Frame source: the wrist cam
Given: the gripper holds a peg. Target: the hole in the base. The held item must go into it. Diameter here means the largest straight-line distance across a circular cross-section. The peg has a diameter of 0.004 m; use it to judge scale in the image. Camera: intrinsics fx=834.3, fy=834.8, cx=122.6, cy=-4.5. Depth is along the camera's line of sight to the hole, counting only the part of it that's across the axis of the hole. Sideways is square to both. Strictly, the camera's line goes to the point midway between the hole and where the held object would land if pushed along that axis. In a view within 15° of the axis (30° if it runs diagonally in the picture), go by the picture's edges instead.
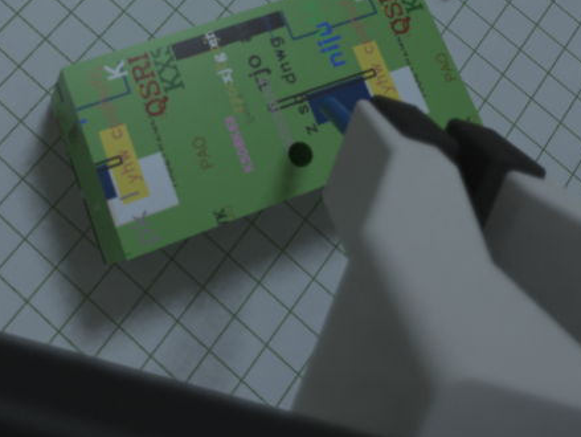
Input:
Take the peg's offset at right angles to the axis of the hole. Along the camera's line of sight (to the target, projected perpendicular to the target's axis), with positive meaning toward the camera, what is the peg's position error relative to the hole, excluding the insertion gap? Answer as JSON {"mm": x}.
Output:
{"mm": -4}
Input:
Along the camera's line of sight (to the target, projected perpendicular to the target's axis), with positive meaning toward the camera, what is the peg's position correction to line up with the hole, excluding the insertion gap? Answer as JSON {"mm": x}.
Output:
{"mm": 4}
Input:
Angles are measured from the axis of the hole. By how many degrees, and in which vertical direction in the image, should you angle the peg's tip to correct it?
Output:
17° down
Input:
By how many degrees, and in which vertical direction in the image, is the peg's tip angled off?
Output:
17° up
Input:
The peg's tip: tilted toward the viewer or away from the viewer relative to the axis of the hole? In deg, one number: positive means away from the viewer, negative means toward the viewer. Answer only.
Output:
+20
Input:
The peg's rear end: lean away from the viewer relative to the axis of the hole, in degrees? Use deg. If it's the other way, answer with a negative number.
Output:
-20
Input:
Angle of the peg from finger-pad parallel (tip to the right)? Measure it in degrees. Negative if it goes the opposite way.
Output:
+4
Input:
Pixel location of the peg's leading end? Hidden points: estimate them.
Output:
[328, 105]
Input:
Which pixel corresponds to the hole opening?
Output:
[300, 154]
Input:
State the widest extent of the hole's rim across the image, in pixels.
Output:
27
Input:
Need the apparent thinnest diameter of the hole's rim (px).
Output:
24
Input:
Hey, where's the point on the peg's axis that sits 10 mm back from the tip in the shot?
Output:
[339, 116]
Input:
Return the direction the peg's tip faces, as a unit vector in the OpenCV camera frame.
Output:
[0.03, -0.09, 1.00]
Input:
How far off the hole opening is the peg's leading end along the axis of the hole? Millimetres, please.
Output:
16 mm
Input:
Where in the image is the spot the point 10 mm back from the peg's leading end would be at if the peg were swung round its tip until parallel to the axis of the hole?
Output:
[347, 95]
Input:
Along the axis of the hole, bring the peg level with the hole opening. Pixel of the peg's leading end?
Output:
[301, 120]
